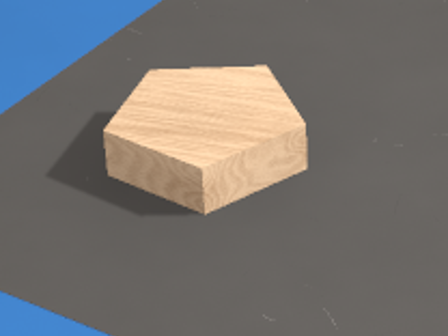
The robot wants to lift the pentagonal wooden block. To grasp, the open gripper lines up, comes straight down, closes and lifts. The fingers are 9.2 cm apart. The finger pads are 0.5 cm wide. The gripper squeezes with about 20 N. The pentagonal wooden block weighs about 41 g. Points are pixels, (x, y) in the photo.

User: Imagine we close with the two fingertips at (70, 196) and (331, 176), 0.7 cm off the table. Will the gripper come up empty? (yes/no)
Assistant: yes
